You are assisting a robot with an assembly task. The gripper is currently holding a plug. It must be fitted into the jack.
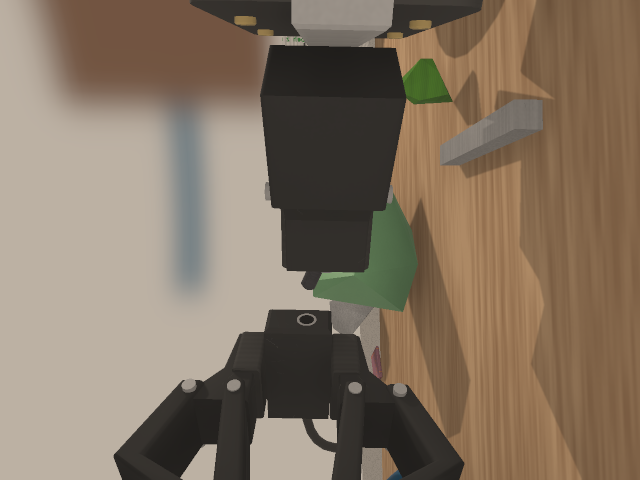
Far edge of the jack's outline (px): (306, 315)
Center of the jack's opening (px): (306, 319)
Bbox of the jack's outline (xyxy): [299, 315, 314, 324]
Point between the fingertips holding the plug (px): (325, 246)
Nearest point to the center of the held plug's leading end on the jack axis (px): (306, 285)
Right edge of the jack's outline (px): (314, 319)
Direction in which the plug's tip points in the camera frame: [-0.38, 0.83, 0.41]
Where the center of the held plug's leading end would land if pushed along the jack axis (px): (306, 321)
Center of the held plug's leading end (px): (307, 286)
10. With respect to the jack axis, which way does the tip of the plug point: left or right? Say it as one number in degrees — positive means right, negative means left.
-21
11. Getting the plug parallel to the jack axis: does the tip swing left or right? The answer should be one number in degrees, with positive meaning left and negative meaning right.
-21
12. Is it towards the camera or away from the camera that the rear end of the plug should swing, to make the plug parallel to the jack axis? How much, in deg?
2° away
